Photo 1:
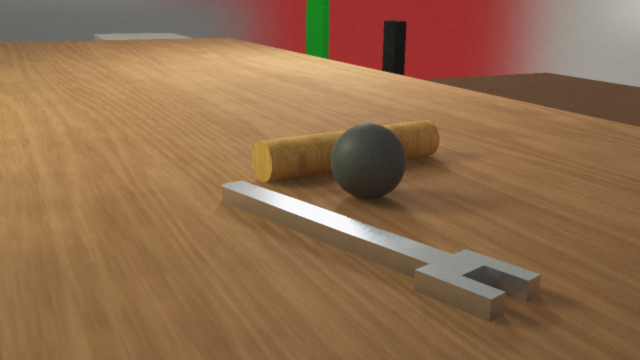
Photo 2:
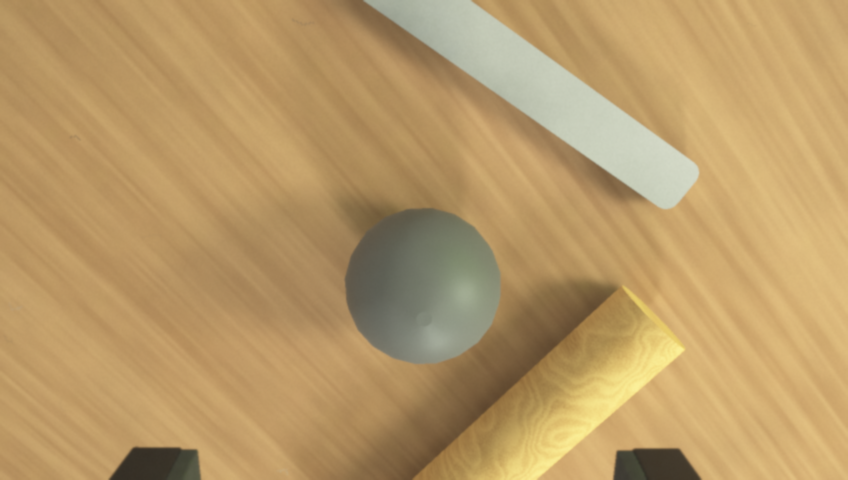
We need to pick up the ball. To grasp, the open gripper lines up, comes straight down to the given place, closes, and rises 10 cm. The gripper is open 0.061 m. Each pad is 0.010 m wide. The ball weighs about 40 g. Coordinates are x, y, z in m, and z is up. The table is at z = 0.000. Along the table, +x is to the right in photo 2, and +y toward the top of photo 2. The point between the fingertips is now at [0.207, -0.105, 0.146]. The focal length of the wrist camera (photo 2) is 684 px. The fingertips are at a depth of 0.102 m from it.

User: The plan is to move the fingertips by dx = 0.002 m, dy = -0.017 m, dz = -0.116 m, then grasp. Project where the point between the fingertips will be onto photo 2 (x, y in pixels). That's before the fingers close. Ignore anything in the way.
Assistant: [416, 282]

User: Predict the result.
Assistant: It's held firmly, and lifts cleanly.
